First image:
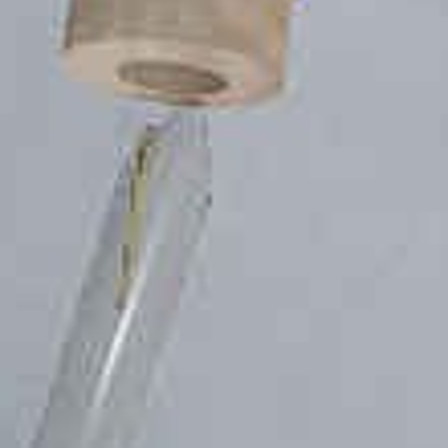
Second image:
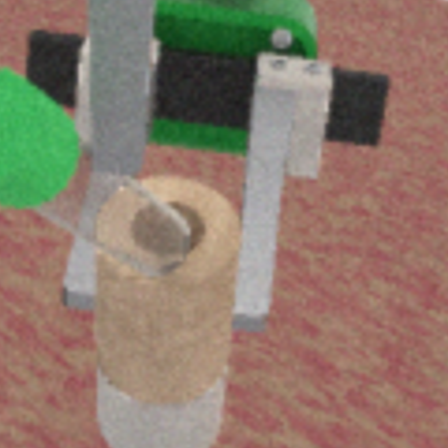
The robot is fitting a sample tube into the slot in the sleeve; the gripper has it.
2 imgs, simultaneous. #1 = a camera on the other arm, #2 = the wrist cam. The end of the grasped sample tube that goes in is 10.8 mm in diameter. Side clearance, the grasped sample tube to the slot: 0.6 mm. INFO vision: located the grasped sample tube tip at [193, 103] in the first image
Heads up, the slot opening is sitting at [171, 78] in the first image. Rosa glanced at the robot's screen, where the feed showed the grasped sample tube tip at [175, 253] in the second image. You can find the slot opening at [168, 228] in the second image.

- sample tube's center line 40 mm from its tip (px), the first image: [93, 406]
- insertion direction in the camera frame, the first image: [0.08, -0.93, 0.37]
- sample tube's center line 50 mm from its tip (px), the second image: [56, 174]
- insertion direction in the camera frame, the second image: [-0.04, 0.69, 0.72]
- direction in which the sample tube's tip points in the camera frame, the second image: [0.28, 0.25, 0.93]
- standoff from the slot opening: 0.9 mm
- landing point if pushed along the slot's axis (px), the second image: [175, 257]
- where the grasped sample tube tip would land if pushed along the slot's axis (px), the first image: [194, 95]
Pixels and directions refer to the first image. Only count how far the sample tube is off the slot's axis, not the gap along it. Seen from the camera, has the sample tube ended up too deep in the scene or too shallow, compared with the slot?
Too deep
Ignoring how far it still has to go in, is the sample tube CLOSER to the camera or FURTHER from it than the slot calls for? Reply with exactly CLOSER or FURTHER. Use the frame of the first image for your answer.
FURTHER
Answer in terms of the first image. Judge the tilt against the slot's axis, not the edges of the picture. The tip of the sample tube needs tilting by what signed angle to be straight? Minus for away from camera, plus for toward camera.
-32.7°
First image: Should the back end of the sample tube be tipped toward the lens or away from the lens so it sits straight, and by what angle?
Toward the lens, 32.7°
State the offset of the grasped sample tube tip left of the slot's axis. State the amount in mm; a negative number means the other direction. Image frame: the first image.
-2.7
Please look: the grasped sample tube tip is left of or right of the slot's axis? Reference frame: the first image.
right
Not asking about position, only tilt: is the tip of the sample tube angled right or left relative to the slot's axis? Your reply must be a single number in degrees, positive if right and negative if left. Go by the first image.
11.2
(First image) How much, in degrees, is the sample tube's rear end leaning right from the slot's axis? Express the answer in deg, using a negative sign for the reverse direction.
-11.2
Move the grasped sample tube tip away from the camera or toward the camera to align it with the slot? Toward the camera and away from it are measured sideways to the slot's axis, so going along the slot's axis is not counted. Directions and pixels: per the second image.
away
